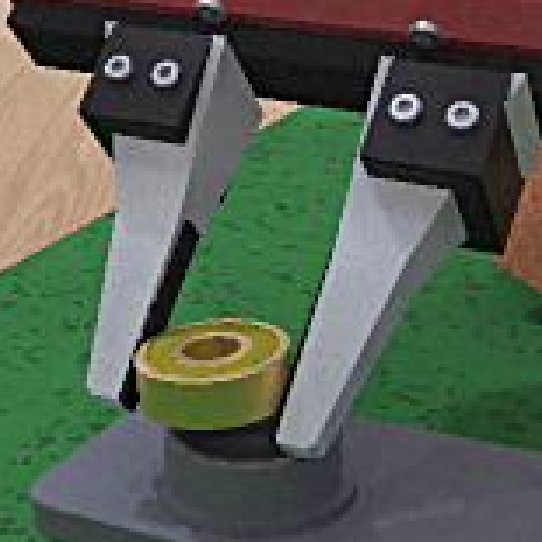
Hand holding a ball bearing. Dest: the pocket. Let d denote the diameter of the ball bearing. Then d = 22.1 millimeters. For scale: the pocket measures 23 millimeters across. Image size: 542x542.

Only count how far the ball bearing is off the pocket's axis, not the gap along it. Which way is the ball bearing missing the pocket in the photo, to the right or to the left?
It's missing it to the left.
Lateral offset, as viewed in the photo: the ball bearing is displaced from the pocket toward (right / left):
Left
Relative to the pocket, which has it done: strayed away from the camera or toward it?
toward
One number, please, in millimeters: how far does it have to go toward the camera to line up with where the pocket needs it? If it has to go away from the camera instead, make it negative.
-2.5 mm
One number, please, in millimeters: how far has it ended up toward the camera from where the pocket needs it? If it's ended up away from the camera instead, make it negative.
+2.5 mm
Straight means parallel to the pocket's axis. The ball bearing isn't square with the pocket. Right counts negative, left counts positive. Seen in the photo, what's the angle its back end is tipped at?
5°
